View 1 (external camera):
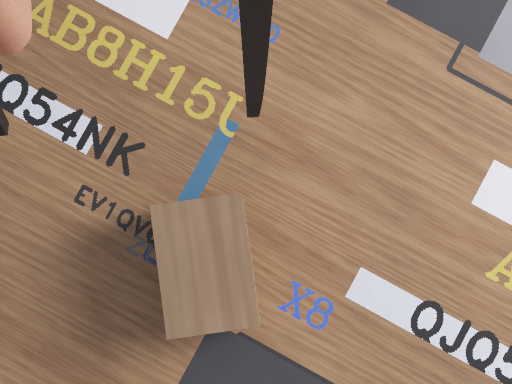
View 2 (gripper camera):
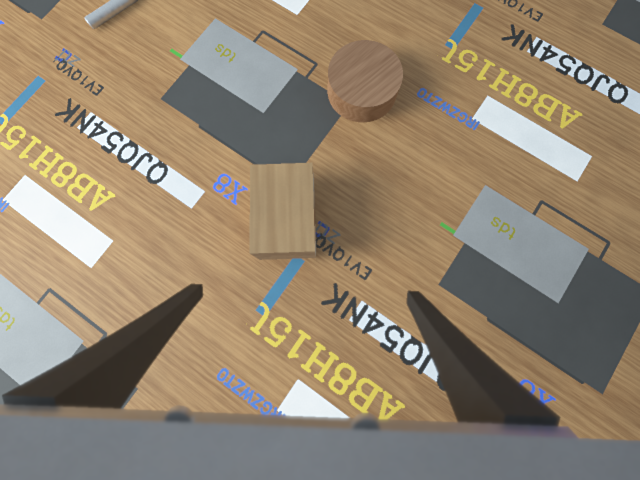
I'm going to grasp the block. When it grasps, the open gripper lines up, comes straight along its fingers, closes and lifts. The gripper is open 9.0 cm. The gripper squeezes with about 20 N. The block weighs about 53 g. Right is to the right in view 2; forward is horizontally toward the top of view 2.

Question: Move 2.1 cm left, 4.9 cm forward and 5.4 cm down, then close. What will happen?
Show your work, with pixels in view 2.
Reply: Open fingertips: (205, 214) and (347, 218)
Their height above the table: 4.3 cm
Way in: clear.
Between the pads: nothing. They close 0.8 cm short of it.
Answer: The fingers miss it, and close on air.

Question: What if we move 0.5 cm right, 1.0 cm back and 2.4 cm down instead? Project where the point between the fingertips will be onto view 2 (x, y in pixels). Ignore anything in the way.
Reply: (317, 313)

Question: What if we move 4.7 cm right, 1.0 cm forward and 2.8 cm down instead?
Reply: (396, 275)

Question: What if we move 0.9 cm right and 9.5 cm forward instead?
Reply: (324, 96)

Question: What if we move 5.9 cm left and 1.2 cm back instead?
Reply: (169, 319)

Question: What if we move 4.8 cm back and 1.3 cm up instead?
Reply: (301, 421)

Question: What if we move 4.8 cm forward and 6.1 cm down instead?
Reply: (310, 220)

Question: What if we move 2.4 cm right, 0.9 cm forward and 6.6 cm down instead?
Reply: (347, 279)

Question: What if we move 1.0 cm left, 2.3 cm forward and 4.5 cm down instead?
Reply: (292, 254)
